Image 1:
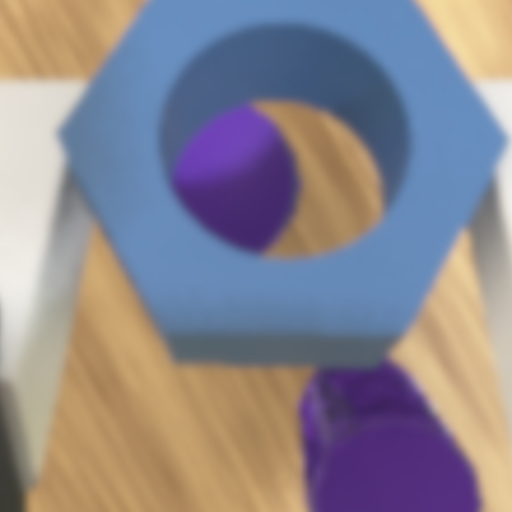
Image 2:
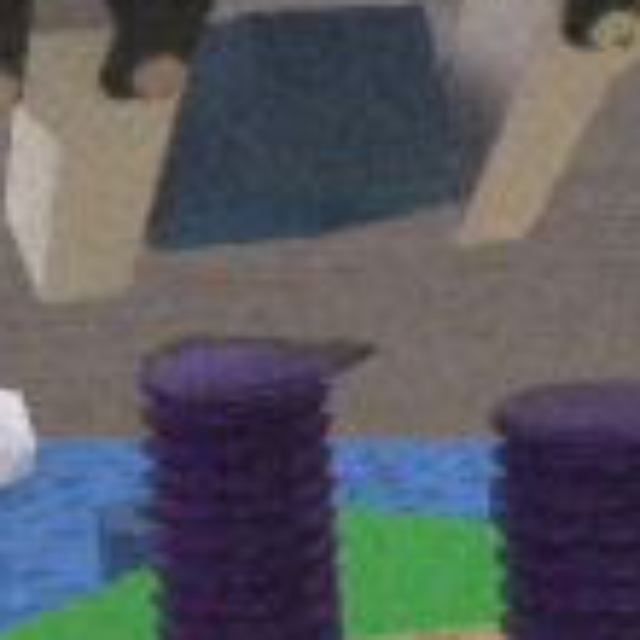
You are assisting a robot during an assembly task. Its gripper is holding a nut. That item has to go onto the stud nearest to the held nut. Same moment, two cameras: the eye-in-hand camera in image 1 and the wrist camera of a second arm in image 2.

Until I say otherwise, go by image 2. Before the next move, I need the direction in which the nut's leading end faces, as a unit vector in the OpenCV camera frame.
[0.13, 0.98, -0.12]

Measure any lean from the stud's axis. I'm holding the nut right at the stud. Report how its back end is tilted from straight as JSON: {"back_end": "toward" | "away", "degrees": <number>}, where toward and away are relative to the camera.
{"back_end": "away", "degrees": 18}

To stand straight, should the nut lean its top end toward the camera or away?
toward

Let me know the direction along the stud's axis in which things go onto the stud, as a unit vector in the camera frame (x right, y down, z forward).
[0.06, 0.98, 0.19]

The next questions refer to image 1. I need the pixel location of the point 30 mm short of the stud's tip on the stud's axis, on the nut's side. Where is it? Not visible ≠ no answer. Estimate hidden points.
(188, 180)

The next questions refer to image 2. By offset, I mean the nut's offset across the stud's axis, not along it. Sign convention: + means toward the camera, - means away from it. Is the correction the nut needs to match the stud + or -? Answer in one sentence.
The correction is +.

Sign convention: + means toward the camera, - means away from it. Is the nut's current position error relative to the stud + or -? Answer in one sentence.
The error is -.

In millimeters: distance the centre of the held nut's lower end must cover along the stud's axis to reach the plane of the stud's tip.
14.5 mm

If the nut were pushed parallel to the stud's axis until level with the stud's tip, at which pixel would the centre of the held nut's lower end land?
(303, 358)

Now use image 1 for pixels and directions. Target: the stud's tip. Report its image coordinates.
(212, 183)

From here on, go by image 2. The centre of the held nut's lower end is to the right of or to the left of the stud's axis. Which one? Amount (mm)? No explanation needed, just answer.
right, 7.1 mm

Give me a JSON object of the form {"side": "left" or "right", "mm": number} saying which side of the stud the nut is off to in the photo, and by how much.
{"side": "right", "mm": 7.1}

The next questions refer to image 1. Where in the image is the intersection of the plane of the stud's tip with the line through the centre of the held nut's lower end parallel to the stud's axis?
(276, 199)

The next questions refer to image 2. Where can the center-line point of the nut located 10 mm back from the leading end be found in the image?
(281, 118)

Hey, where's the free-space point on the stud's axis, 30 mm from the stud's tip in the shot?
(213, 66)

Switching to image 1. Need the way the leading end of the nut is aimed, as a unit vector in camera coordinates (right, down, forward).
[-0.05, 0.31, 0.95]

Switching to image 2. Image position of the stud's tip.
(232, 365)

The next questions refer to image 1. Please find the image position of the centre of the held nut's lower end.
(275, 199)

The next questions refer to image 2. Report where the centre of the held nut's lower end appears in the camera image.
(295, 216)

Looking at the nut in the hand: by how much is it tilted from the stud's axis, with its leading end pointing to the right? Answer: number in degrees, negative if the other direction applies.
+5

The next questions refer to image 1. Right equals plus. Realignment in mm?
-7.0 mm
